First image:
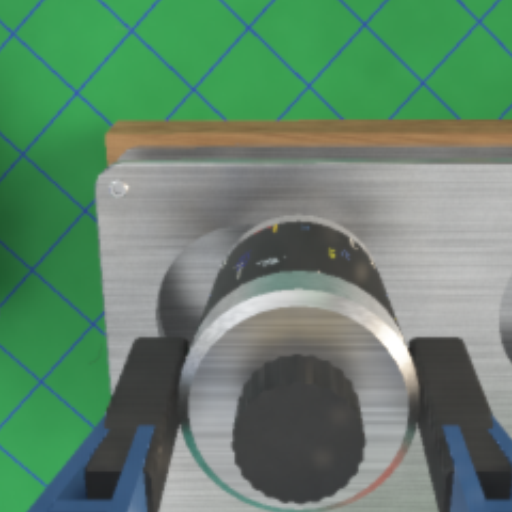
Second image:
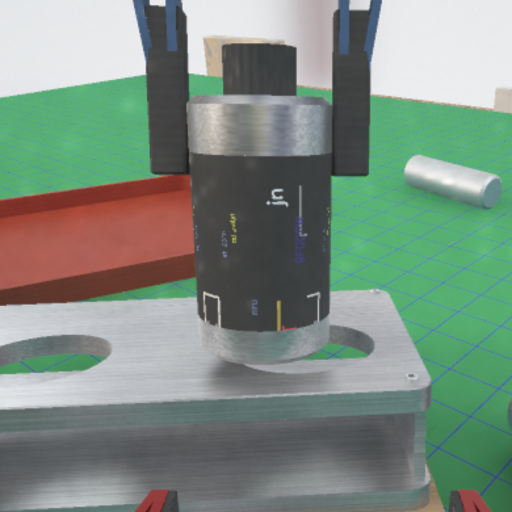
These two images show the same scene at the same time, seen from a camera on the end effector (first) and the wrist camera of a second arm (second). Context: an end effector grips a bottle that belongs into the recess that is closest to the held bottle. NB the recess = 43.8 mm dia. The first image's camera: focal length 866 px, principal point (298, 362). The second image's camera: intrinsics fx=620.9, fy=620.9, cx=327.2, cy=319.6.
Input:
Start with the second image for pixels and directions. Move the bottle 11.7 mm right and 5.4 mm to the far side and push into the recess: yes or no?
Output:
No. Swing the bottle's tail end 3 degrees left, pivoting on its leading end. Then make that move, and guide it straight in.
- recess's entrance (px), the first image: (249, 316)
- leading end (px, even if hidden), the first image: (298, 295)
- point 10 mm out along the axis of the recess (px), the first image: (249, 330)
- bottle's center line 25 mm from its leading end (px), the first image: (298, 328)
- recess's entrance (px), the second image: (304, 346)
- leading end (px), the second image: (265, 342)
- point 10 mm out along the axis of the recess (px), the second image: (302, 315)
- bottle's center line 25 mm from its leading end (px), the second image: (263, 260)
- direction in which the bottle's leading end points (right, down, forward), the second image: [-0.01, 0.95, 0.32]
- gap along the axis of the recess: 3.7 mm
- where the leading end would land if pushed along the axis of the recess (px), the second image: (266, 354)
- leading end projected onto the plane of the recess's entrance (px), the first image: (297, 291)

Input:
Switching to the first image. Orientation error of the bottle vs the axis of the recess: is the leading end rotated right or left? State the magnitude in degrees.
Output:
3 degrees right

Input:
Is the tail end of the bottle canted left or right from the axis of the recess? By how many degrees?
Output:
3 degrees left
